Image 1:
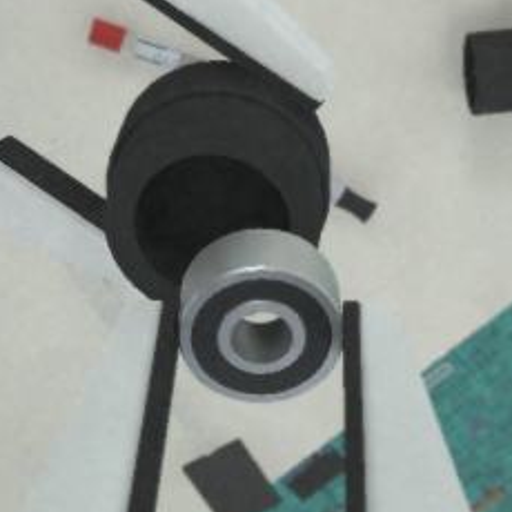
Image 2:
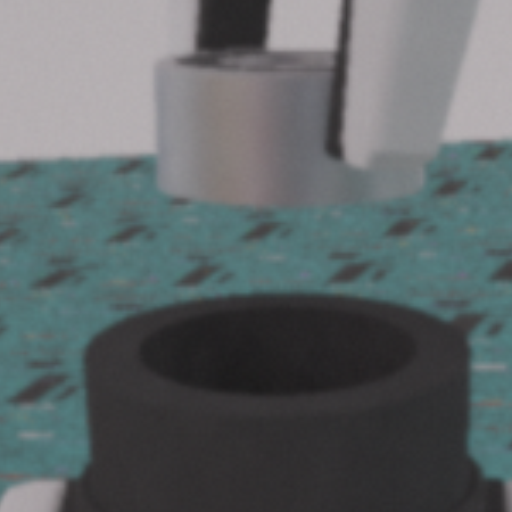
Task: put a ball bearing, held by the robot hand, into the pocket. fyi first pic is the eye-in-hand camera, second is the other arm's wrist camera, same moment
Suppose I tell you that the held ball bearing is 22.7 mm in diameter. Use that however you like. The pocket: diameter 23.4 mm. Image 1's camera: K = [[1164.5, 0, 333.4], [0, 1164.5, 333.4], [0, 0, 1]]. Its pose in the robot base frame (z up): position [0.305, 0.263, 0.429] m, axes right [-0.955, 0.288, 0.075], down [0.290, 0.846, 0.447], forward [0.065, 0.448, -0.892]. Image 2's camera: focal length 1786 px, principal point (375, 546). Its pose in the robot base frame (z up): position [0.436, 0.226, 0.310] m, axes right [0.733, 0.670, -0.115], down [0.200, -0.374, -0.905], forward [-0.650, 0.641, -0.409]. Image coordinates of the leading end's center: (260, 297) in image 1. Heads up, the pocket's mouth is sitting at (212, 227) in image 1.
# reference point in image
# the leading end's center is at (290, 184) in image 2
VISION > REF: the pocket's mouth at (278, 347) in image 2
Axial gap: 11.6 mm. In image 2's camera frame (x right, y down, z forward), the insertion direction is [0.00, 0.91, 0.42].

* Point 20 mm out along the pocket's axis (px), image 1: (200, 294)
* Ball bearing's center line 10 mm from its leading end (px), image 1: (261, 337)
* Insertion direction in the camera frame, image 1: [-0.01, -0.53, 0.85]
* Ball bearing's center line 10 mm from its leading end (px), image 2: (289, 63)
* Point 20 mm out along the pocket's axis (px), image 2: (272, 106)
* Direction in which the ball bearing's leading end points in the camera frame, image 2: [-0.01, 0.94, 0.35]
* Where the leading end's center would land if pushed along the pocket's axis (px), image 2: (292, 314)
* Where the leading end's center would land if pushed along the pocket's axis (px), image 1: (263, 259)
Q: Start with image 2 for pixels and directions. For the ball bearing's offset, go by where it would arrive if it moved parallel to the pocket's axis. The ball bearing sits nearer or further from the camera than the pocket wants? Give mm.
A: Further, 9 mm.
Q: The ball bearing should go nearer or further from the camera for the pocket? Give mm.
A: Nearer, 9 mm.
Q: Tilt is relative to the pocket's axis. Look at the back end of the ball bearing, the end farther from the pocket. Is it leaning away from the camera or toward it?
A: Away
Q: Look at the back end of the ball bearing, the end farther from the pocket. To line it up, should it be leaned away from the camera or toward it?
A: Toward it
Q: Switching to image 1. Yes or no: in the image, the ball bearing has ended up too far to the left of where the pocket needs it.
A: No
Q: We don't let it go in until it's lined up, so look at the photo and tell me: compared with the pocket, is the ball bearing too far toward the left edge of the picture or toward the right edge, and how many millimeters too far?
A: Toward the right edge, 8 mm
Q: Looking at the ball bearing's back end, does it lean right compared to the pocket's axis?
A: Yes
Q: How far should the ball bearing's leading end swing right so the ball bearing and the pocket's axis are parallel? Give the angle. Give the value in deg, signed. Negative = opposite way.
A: +4
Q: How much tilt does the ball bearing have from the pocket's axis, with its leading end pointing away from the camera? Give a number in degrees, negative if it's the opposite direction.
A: -2
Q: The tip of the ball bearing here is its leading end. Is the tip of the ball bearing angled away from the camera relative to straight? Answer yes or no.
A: no
